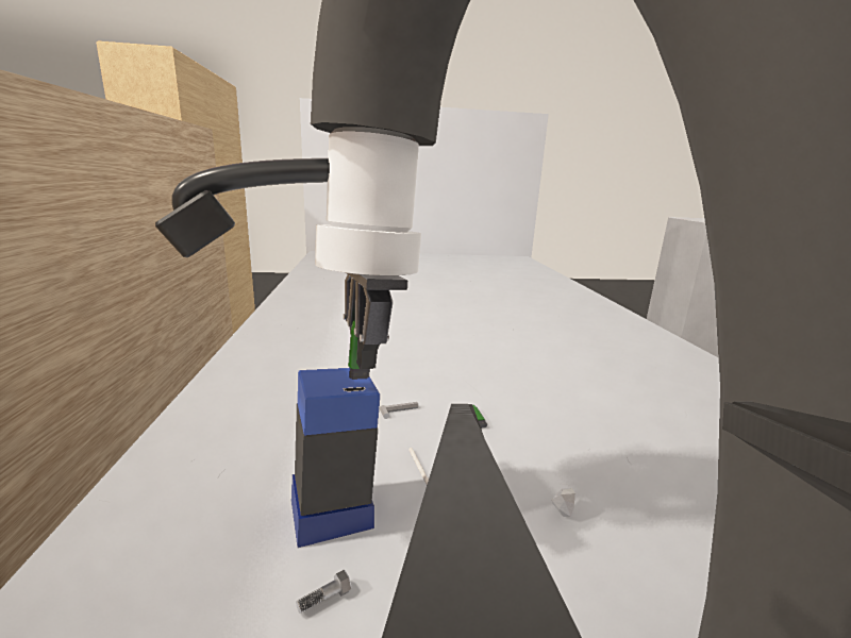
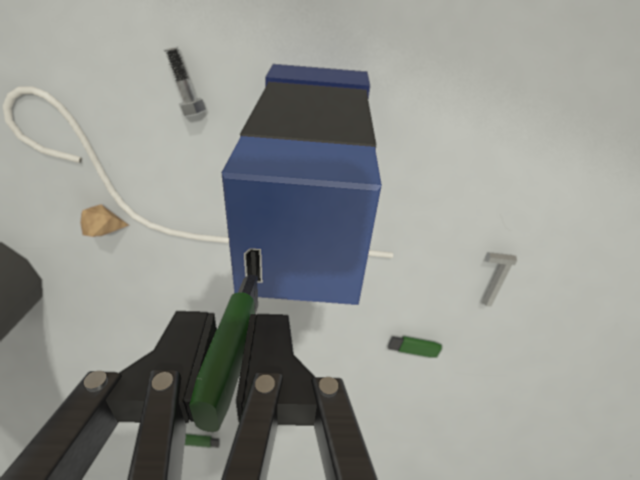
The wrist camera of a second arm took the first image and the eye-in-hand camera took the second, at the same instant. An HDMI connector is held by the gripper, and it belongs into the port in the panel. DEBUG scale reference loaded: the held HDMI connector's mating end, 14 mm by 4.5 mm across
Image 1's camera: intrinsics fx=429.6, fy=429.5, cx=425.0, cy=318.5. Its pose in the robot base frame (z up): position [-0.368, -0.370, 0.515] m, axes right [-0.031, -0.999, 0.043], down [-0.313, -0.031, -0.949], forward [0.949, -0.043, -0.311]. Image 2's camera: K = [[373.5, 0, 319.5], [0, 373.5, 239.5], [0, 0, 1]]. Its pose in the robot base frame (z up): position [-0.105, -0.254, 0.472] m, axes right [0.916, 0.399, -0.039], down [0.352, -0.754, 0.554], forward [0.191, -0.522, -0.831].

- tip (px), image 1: [359, 377]
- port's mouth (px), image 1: [354, 389]
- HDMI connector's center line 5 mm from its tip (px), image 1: [359, 371]
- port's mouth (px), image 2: [253, 265]
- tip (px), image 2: [251, 289]
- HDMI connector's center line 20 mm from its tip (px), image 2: [233, 339]
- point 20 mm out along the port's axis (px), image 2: [240, 310]
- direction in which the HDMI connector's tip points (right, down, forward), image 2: [0.11, -0.61, 0.79]
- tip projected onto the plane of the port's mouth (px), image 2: [255, 272]
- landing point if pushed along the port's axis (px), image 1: [358, 388]
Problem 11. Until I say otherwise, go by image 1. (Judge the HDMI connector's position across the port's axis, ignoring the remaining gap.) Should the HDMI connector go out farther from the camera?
No
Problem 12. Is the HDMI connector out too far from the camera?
Yes
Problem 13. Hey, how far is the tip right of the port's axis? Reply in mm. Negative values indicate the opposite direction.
2.7
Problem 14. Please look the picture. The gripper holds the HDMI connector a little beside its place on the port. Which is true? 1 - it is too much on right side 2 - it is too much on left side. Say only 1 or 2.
1
